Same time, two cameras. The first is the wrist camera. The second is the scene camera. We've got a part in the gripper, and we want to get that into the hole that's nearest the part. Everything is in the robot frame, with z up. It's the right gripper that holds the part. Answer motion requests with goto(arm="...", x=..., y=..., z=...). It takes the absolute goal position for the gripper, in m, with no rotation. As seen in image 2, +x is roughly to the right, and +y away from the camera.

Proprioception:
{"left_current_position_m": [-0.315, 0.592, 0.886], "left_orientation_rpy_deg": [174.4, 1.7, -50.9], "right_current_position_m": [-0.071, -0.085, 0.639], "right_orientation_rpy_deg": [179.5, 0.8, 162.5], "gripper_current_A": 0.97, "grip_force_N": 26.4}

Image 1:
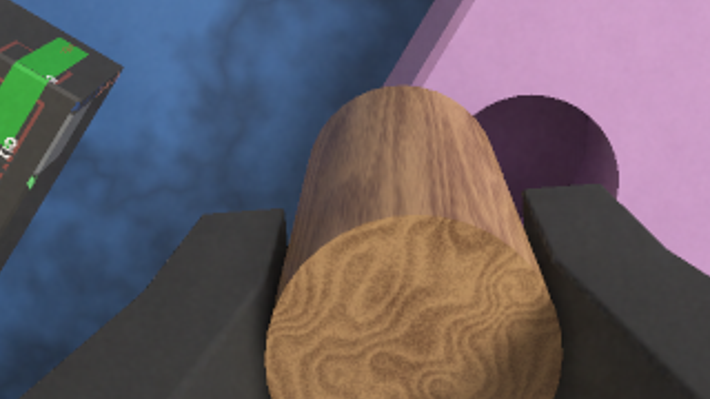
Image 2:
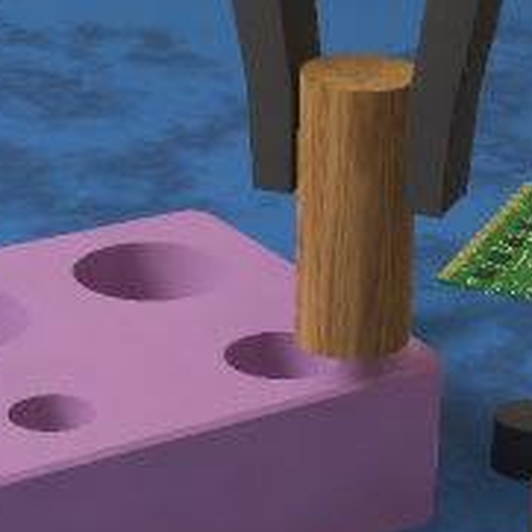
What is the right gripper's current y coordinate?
-0.085
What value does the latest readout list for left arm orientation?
[174.4, 1.7, -50.9]
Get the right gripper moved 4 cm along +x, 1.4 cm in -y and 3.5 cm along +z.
goto(arm="right", x=-0.031, y=-0.099, z=0.674)
